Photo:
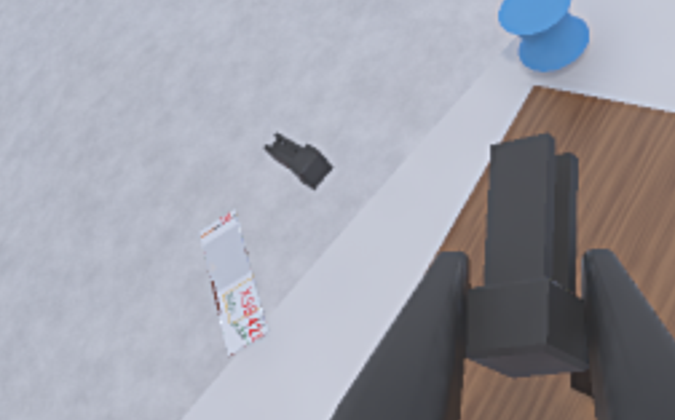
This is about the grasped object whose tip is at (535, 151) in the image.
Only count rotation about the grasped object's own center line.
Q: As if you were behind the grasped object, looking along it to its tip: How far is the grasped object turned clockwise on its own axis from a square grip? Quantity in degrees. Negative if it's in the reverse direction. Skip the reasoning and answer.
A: -29

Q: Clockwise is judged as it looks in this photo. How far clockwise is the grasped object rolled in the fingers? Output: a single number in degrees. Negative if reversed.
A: -29
